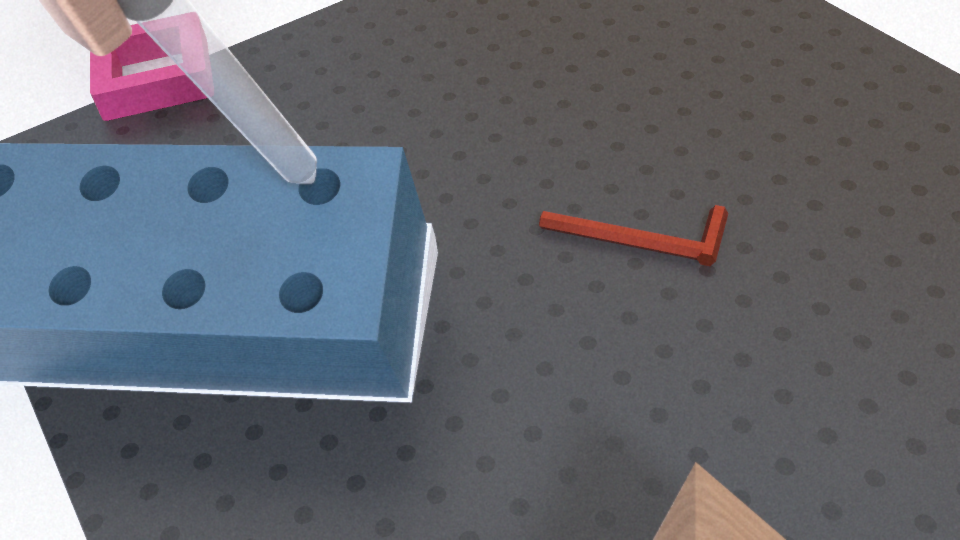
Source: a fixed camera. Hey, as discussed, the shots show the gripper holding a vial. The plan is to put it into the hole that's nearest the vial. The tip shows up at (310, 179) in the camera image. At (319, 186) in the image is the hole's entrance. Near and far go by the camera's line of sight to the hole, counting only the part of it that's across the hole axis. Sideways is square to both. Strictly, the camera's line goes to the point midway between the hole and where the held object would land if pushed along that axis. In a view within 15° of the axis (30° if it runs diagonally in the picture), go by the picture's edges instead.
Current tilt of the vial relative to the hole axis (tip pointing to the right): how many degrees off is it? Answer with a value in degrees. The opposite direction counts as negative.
8
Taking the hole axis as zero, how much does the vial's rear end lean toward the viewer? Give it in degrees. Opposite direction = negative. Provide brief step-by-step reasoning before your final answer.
Tip at (310, 179)
50 mm back along its center line: (213, 68)
If it were straight, that would be at (239, 36)
The difference has a component of 16.7 px toward the viewer
At about 4.17 px/mm, that's 16.7 / 4.17 = 4.0 mm
Its rear end leans asin(4.0 / 50) = 5° that way, so its tip points away from the viewer
Answer: 5
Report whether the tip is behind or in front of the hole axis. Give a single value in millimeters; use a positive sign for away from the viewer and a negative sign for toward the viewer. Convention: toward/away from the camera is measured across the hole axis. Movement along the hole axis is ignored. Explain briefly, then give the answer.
Tip at (310, 179), hole at (319, 186)
Gap along the axis ≈ 4.8 mm
Pushed straight in, it lands at (315, 189)
Its miss has a component of 1.6 px toward the viewer
Scale that way ≈ 3.54 px/mm
Offset = 1.6 / 3.54 = 0.5 mm
Answer: -0.5
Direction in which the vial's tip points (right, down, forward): [0.18, 0.31, 0.93]
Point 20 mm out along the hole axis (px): (296, 138)
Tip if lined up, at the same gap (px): (314, 175)
